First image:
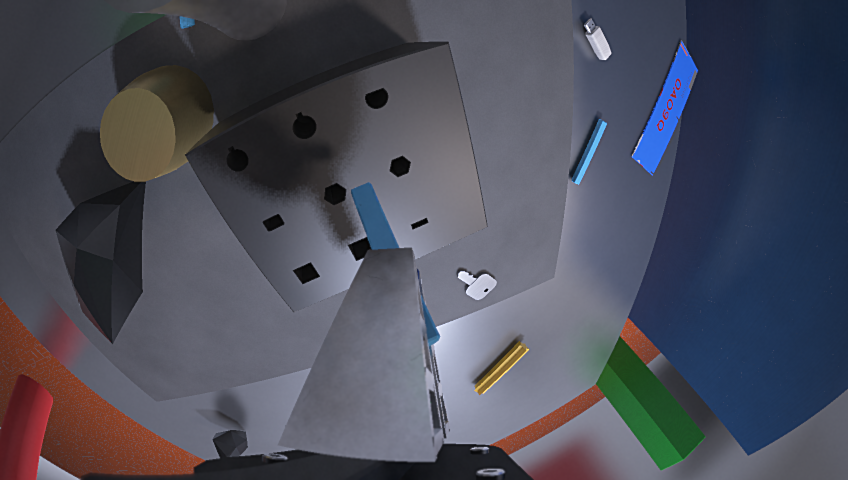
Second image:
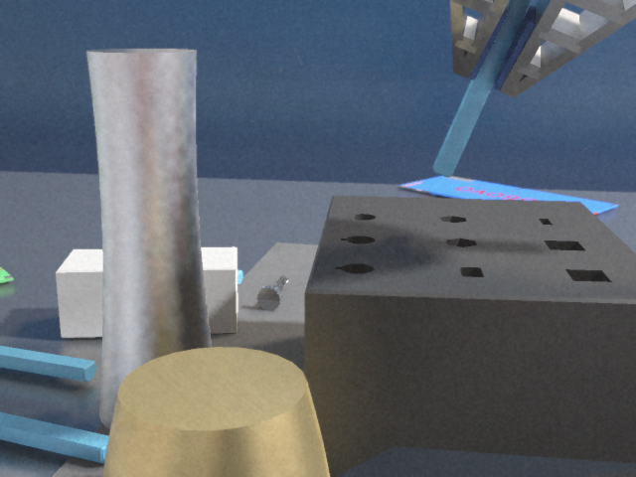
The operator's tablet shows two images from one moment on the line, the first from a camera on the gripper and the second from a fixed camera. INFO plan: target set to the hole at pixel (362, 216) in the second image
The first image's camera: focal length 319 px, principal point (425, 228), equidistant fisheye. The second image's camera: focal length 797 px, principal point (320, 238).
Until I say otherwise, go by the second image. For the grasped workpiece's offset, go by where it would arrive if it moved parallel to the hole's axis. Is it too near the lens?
Yes
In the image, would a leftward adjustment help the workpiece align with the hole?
Yes
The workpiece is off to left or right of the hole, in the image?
Right
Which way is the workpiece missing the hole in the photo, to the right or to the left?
It's missing it to the right.
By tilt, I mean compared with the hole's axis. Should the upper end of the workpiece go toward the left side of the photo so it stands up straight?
Yes
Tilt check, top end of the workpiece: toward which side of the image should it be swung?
Left
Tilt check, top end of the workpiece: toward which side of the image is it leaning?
Right
